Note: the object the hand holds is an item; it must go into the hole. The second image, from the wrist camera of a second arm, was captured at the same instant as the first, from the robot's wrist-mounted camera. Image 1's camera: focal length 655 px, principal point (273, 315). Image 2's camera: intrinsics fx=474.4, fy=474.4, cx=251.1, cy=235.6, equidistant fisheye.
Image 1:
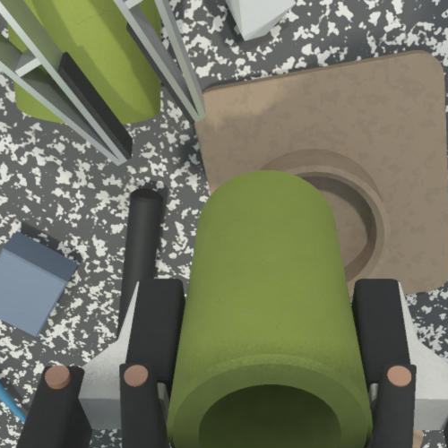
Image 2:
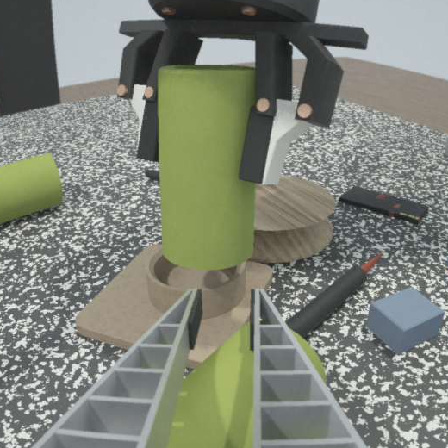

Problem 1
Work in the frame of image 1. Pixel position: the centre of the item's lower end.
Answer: (266, 234)
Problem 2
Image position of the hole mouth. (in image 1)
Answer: (313, 240)
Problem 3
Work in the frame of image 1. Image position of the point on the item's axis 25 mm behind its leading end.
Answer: (267, 286)
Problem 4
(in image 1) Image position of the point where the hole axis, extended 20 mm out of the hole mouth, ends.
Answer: (316, 271)
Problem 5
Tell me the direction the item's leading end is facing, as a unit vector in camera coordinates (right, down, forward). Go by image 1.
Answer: [-0.02, -0.60, 0.80]
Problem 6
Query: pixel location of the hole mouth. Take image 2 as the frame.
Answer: (195, 262)
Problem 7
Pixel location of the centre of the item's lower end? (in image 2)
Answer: (207, 248)
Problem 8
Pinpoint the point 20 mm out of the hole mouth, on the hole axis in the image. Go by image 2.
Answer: (192, 223)
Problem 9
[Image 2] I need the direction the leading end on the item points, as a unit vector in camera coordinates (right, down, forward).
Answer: [-0.04, 0.91, 0.40]
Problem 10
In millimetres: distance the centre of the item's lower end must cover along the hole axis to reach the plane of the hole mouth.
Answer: 15.9 mm
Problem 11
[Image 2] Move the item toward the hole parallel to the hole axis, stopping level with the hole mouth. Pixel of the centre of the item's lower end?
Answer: (209, 280)
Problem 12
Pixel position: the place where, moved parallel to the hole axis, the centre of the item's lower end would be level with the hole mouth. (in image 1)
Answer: (267, 211)
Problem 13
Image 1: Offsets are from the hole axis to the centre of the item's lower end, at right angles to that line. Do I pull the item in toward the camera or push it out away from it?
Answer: Push it out away from the camera, 9.9 mm.
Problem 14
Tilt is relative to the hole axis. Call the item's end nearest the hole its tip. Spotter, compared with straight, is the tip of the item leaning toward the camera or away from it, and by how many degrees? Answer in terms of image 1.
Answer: Toward the camera, 5°
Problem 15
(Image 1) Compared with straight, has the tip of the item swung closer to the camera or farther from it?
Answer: closer
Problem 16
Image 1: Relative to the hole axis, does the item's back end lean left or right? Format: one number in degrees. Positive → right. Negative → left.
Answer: 1
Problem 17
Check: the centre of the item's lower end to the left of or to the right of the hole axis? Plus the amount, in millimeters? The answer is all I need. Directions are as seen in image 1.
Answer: Left, 13.1 mm
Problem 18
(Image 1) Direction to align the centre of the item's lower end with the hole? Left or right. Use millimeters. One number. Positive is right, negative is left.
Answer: 13.1
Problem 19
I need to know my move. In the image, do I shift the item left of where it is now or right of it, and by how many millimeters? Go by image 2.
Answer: Left of it, 5.8 mm
